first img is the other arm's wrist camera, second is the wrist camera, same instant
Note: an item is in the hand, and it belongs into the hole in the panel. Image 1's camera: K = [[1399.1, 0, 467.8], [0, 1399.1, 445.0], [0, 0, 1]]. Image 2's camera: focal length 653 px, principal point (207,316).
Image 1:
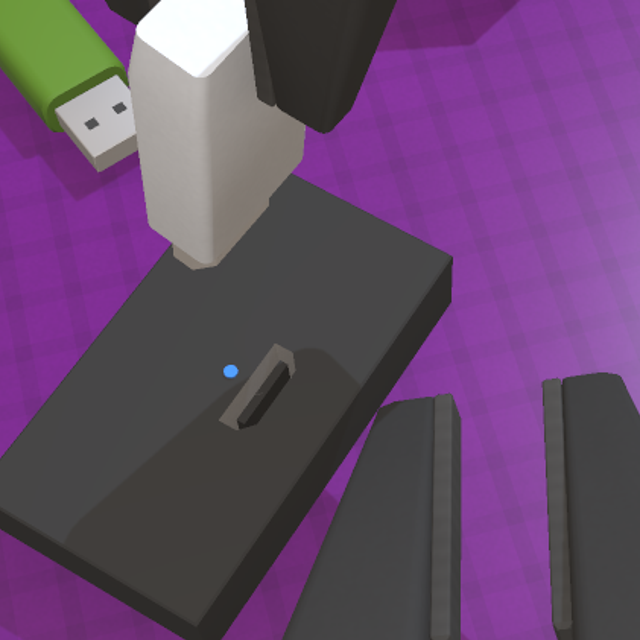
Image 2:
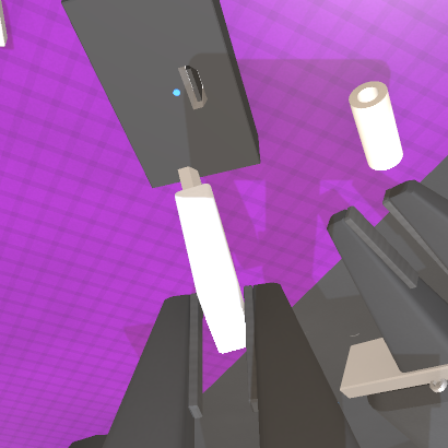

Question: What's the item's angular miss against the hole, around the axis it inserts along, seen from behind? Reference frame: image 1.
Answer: 3.9 degrees clockwise
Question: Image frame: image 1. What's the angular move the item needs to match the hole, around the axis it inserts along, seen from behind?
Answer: 3.9 degrees counterclockwise
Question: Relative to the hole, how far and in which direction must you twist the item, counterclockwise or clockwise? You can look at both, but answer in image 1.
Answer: Twist it 3.9° counterclockwise.
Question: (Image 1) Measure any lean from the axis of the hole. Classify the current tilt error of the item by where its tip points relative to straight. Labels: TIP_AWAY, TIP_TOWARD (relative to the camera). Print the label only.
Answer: TIP_AWAY
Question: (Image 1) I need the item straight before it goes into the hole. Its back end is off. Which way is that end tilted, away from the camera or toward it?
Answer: Toward the camera.
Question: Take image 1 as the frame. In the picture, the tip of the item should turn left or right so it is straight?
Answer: right
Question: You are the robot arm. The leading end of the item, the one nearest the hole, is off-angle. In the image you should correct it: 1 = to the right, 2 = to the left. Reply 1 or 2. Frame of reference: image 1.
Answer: 1
